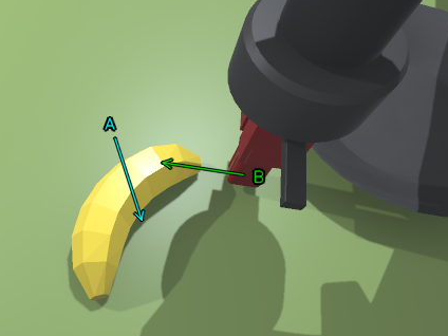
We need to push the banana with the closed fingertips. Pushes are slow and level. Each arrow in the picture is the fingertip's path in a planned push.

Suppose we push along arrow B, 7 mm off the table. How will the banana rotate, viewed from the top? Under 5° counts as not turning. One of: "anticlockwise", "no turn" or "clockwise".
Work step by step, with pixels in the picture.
The push goes from (243, 174) to (162, 162).
In the picture, it goes mostly left.
The center of mass is at (126, 203). Projected to the push's height, it's at (125, 207).
The push's line passes above the center of mass.
Pushing left, above the center of mass, turns it counterclockwise.
Answer: anticlockwise
